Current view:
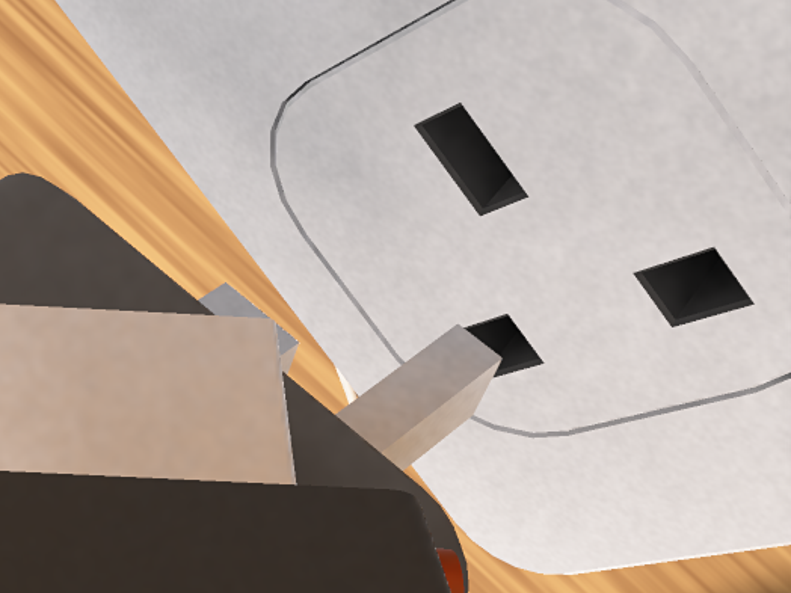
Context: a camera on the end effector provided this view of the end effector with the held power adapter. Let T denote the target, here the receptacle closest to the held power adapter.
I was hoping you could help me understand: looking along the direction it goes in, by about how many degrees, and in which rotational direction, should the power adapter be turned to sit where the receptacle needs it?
33° clockwise
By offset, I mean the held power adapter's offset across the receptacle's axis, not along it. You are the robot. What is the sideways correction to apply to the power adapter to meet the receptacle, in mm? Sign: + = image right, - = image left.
+3.8 mm
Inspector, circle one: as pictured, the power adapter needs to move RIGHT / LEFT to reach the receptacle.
Right
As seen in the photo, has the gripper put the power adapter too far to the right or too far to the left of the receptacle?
It has put it too far to the left.
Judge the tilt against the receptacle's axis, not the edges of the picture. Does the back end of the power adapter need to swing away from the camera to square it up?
Yes
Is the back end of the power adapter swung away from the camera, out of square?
No
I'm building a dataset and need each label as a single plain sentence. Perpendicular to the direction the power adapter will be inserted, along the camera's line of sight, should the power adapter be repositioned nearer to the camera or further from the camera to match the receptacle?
It should be repositioned nearer to the camera.
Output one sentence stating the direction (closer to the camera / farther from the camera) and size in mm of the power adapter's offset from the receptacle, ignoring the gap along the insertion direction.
The power adapter is 3.3 mm farther from the camera.
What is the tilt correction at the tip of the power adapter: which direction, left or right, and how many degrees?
Left, 10°
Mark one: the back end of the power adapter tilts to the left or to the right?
left
